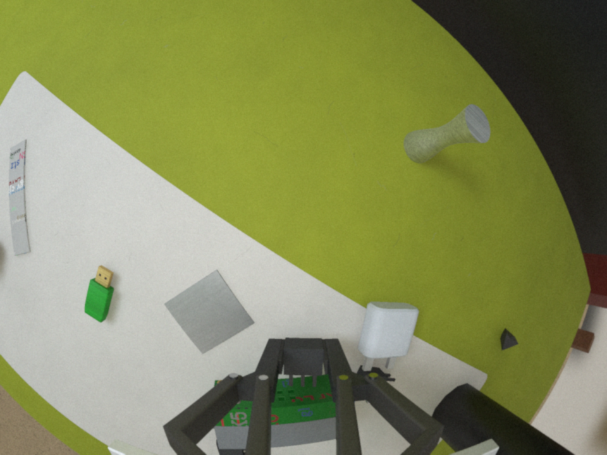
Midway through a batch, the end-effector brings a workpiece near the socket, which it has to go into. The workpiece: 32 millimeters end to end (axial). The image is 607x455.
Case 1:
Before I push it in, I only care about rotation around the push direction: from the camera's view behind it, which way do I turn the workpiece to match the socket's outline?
Counterclockwise
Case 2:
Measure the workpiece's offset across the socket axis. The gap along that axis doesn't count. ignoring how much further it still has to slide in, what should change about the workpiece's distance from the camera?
make it closer
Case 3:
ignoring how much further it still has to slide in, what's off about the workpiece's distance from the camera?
it's too far
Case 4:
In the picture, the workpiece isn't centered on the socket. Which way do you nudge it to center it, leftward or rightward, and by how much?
Leftward, 15.1 mm
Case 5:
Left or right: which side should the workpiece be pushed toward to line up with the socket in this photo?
left
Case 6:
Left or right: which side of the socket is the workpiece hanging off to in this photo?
right
